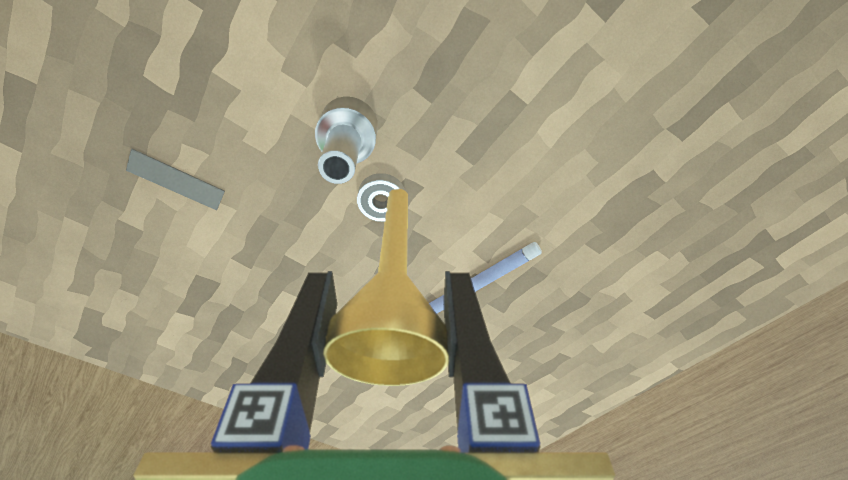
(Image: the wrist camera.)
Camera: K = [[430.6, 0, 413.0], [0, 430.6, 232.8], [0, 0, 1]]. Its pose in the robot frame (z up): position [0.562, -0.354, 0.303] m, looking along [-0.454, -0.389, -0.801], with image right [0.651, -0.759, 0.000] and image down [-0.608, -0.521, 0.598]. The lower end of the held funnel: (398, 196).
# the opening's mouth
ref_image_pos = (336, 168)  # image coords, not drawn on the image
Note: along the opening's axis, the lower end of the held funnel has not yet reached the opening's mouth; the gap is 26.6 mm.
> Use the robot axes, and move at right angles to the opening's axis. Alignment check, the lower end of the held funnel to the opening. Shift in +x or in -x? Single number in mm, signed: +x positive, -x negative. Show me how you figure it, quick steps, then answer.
Move right ≈ -32.0 mm, along [0.47, -0.88, 0.00]
Move away from the camera ≈ 6.7 mm, along [-0.88, -0.47, 0.00]
x: -32.0 × 0.47 + 6.7 × -0.88 = -20.9 mm
Answer: -20.9
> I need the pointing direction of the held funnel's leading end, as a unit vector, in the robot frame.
[0.16, 0.10, -0.98]
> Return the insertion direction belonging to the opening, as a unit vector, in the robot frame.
[0.00, 0.00, -1.00]
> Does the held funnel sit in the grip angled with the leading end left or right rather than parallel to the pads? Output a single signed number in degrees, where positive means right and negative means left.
1
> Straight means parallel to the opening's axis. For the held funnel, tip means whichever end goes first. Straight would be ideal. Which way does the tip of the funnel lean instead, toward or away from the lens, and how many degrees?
Toward the lens, 11°
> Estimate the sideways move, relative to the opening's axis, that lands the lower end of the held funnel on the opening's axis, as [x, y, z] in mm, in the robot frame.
[-21.0, 25.1, 0.0]
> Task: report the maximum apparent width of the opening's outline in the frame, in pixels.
27 px
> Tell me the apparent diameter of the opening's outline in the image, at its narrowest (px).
23 px
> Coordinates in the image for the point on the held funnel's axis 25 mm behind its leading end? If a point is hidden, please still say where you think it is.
(395, 235)
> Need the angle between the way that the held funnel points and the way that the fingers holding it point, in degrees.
10°
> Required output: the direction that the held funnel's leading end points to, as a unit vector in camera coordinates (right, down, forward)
[0.03, -0.74, 0.68]
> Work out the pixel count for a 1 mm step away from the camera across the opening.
1.7
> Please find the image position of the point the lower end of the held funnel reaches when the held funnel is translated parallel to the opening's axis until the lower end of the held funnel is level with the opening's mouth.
(399, 168)
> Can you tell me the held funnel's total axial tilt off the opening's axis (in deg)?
11°
